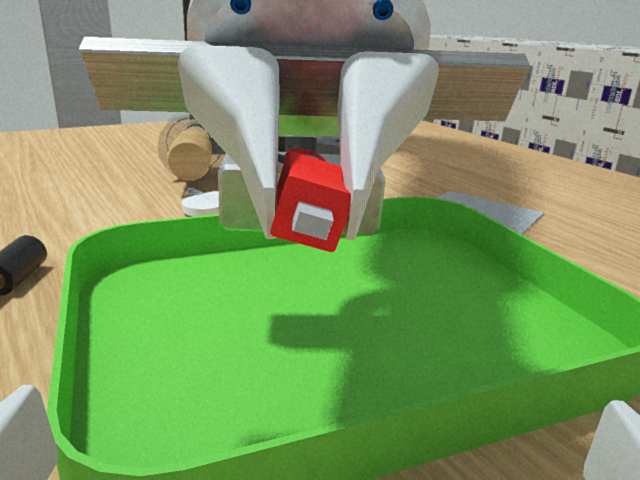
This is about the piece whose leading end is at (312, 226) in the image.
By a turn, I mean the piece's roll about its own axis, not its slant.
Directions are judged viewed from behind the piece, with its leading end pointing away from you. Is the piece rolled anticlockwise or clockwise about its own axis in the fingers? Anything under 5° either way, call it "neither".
anticlockwise
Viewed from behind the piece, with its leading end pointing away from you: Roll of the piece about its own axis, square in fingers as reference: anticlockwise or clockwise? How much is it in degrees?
16° anticlockwise
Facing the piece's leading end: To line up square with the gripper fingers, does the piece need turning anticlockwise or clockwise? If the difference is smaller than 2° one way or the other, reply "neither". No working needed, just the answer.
anticlockwise
